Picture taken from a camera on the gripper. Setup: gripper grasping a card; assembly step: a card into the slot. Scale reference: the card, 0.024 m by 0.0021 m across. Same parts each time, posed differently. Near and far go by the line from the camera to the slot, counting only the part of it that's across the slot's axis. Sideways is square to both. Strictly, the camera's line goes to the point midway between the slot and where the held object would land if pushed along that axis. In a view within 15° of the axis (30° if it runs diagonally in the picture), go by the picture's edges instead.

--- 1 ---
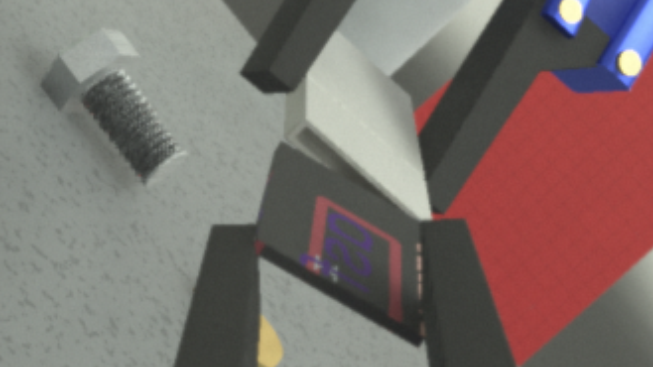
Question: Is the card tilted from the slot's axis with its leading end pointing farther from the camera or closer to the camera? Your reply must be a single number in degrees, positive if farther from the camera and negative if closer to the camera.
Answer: +6

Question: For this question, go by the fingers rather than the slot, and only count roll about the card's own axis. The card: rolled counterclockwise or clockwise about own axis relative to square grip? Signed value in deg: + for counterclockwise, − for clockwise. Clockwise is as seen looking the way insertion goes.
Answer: -32
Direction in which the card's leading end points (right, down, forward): [0.06, -0.16, 0.99]

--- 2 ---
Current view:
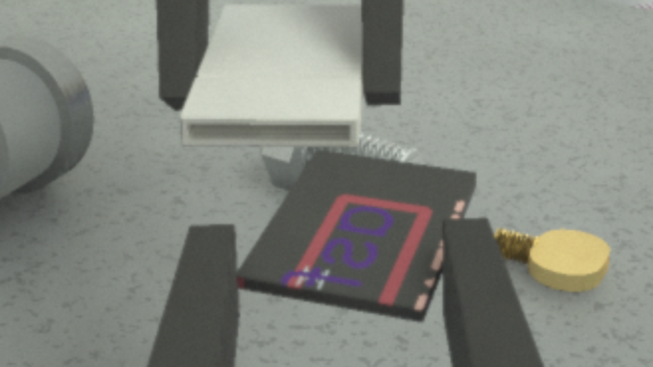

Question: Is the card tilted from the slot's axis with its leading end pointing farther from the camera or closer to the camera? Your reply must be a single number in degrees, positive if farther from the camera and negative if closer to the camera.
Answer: -4

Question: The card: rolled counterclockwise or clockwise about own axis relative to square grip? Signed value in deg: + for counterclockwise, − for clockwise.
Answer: 0
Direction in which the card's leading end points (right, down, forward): [0.32, -0.29, 0.90]

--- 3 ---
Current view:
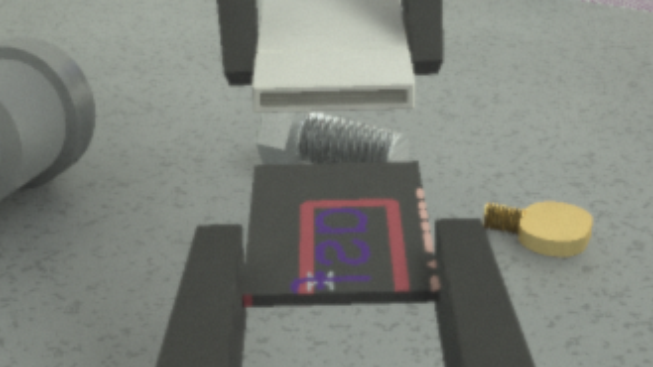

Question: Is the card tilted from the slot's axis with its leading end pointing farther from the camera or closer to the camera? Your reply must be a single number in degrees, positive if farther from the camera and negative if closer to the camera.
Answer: 0

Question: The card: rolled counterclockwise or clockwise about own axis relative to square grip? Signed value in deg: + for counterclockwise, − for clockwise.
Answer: 0
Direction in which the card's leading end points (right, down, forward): [-0.01, -0.26, 0.97]

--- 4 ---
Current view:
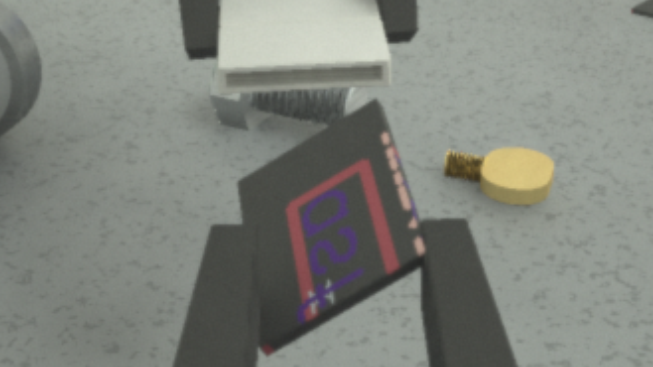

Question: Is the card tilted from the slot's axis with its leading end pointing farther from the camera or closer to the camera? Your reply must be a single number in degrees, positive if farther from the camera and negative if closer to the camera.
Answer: -6

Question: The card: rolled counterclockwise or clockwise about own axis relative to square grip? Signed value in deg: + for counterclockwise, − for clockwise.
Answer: +30
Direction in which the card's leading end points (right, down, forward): [-0.15, -0.42, 0.90]

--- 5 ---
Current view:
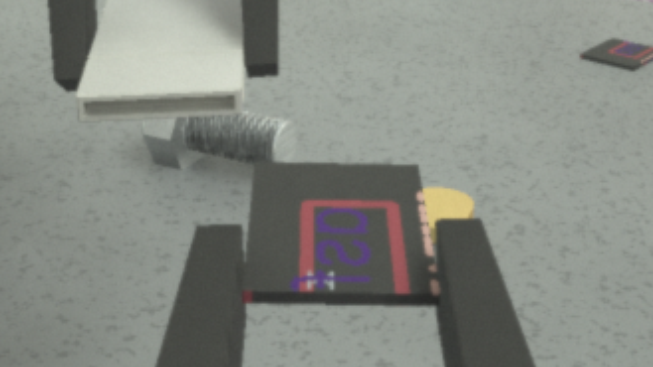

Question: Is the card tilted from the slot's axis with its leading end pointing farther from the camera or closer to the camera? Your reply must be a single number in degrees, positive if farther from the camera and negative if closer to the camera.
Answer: +1

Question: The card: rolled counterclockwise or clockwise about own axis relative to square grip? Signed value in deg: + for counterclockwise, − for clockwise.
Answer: -3
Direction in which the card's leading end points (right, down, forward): [-0.01, -0.26, 0.97]

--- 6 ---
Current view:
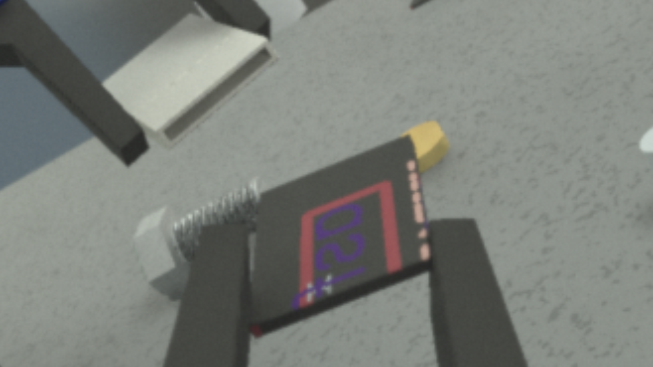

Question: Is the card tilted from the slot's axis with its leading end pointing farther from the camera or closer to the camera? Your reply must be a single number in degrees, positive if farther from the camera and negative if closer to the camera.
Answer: +14

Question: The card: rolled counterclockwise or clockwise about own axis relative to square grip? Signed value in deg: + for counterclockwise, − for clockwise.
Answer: +22
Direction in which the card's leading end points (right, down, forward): [-0.01, -0.26, 0.97]

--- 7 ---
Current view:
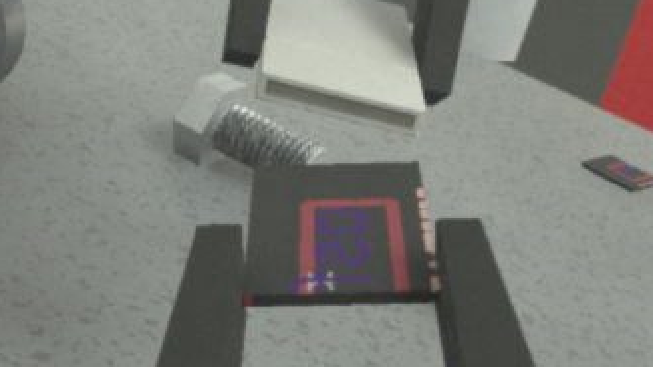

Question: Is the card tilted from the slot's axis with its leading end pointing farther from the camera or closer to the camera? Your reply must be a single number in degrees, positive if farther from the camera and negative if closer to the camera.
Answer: 0

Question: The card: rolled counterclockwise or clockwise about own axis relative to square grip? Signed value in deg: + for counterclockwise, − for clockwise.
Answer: 0
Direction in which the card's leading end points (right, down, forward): [-0.01, -0.26, 0.97]

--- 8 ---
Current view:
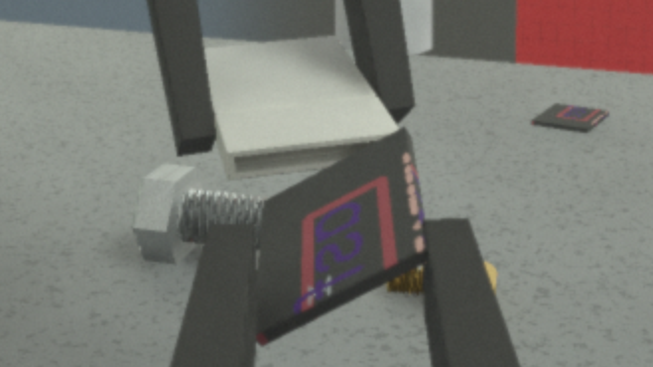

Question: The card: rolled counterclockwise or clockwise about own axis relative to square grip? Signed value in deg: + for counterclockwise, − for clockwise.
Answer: +29
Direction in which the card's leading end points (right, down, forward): [-0.01, -0.26, 0.97]
